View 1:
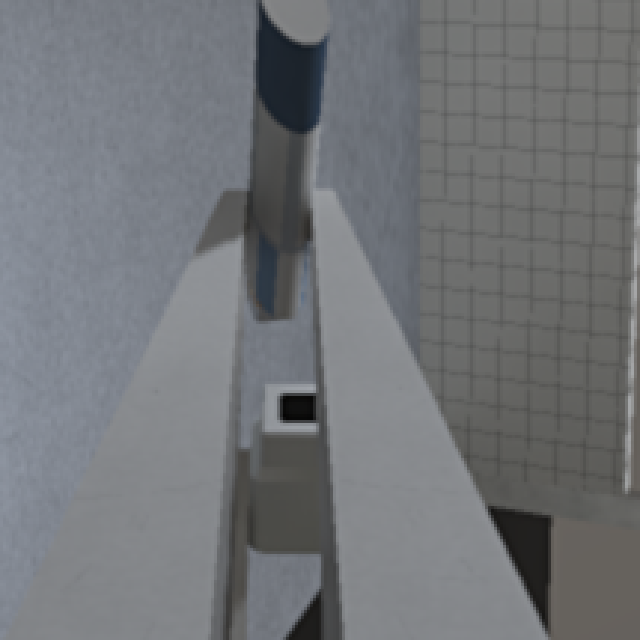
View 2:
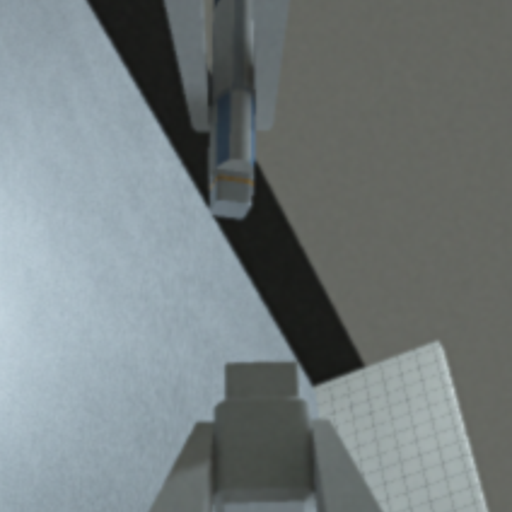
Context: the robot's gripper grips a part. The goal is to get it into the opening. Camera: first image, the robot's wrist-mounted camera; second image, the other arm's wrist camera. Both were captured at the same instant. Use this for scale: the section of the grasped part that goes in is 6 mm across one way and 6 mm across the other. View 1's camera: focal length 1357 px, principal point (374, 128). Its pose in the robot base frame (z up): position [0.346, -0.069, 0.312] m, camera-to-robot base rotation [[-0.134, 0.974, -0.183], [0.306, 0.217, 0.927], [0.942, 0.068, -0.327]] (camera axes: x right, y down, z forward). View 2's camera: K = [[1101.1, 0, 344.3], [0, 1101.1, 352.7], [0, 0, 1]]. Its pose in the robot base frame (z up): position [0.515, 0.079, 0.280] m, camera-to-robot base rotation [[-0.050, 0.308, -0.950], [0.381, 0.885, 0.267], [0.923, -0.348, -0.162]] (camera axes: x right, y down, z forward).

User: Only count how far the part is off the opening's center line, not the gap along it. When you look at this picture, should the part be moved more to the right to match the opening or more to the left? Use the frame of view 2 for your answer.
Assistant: right
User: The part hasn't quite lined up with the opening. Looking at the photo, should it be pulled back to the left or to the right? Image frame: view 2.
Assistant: It should be pulled back to the right.
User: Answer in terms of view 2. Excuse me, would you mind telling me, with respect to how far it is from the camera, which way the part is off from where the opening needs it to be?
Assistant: Too near the camera
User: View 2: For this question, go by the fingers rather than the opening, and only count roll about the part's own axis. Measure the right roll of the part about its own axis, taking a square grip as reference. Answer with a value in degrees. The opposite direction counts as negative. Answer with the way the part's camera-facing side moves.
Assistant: +14.9
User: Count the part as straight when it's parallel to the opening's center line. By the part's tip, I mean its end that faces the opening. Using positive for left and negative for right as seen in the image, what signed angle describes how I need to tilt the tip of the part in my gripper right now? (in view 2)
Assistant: -1.5°
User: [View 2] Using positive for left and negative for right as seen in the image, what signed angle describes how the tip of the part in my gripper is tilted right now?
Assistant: 1.5°
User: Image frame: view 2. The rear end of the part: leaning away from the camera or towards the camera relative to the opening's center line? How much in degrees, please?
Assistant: Towards, 14.0°
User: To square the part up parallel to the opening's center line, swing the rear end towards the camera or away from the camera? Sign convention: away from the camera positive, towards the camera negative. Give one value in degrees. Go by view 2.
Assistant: +14.0
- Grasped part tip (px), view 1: (272, 304)
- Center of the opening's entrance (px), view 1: (300, 407)
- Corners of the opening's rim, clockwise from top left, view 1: (278, 392), (321, 393), (322, 422), (277, 422)
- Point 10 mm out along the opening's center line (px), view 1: (302, 354)
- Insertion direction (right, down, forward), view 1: [-0.06, 0.87, 0.49]
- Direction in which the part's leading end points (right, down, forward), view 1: [-0.10, 0.73, 0.68]
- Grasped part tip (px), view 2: (230, 209)
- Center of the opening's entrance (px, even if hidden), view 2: (262, 379)
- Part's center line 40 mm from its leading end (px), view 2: (234, 2)
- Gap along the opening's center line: 27 mm
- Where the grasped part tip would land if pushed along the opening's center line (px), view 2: (230, 345)
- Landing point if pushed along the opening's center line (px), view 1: (268, 454)
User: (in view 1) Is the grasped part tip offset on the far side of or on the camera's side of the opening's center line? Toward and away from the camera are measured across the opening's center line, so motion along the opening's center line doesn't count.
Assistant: Camera's side
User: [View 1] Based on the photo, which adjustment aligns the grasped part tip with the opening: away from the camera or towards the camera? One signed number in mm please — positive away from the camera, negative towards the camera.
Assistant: +10
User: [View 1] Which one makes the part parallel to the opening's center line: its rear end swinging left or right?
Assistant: Left
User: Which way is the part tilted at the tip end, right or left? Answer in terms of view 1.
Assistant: Left
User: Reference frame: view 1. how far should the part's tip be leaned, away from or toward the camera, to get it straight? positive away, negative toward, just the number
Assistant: -14.0°
